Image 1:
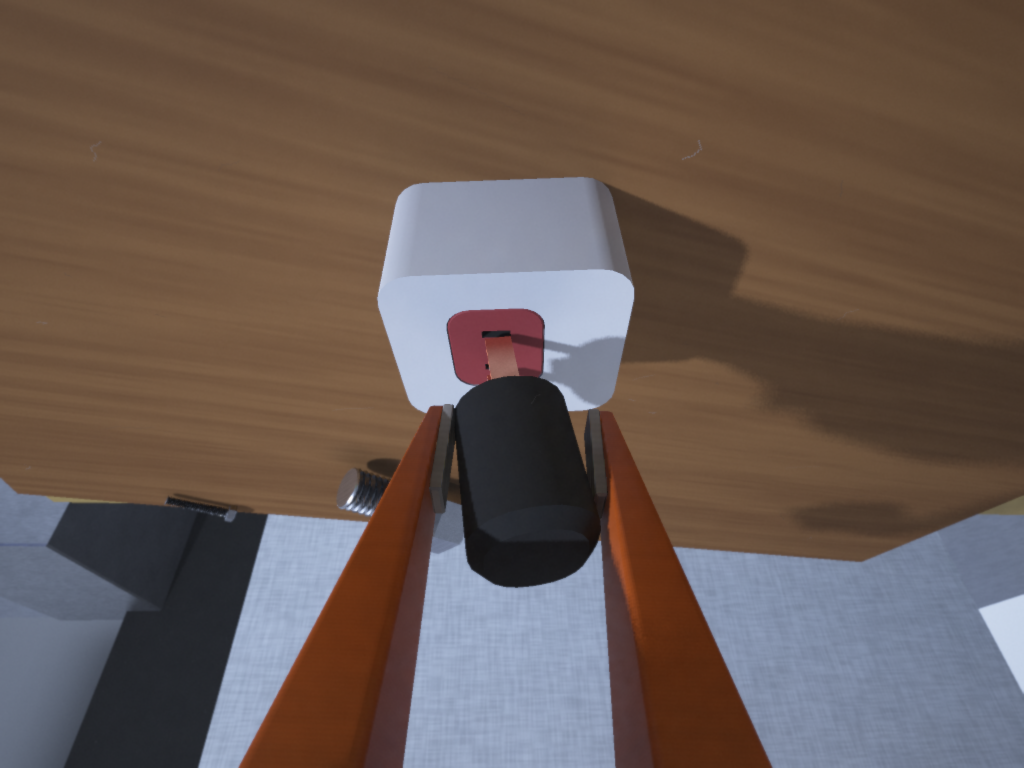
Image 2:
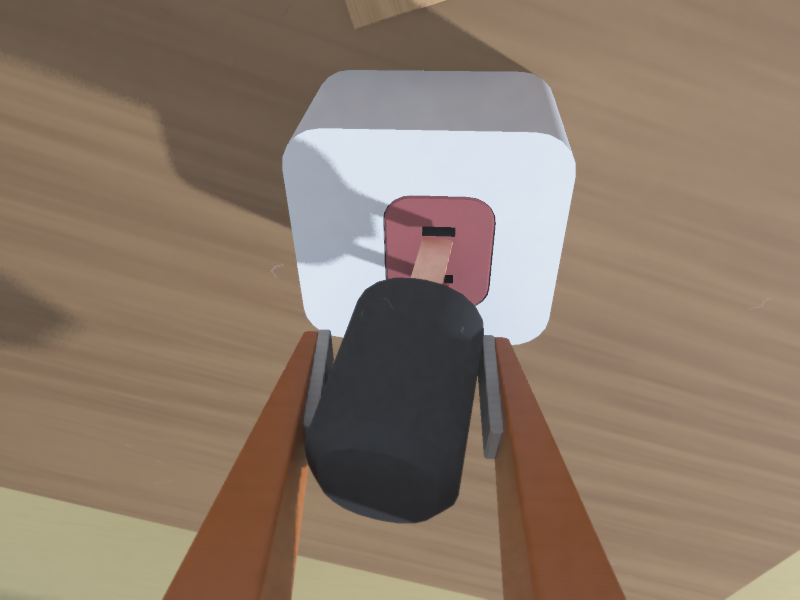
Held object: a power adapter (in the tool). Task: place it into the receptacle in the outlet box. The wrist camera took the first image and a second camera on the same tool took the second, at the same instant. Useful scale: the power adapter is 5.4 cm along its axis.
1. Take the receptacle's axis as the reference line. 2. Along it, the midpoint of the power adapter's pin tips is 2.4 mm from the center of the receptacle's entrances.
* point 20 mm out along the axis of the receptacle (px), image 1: [497, 415]
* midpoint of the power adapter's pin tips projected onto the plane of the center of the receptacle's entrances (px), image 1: [498, 350]
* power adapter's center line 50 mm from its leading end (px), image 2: [383, 464]
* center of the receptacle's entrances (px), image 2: [438, 255]
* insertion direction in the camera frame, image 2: [0.09, -0.62, 0.78]

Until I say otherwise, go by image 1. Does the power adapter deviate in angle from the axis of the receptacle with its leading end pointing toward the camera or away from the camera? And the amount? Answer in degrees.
away, 7°

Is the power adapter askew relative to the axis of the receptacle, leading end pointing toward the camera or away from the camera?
away
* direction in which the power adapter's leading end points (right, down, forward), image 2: [0.21, -0.70, 0.69]
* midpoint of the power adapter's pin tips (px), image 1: [498, 357]
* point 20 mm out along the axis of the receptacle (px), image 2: [434, 313]

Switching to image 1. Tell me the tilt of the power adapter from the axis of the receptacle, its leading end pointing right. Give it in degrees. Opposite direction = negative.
-7

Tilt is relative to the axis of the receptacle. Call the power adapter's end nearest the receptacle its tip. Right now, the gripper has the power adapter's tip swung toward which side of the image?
Left
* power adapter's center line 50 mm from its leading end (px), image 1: [532, 539]
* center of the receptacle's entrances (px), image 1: [497, 350]
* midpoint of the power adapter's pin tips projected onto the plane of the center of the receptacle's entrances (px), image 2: [437, 256]
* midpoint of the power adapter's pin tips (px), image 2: [436, 262]

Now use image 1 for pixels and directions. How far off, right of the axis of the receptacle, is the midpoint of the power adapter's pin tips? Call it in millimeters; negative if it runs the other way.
0.2

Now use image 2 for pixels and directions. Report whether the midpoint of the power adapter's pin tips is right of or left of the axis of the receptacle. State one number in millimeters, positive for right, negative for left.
-0.2

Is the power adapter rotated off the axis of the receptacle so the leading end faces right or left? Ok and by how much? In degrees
right, 7°

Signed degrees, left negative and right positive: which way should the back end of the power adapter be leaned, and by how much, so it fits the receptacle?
+7°

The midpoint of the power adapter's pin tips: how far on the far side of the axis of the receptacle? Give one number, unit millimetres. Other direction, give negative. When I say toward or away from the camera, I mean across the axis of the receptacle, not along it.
0.1
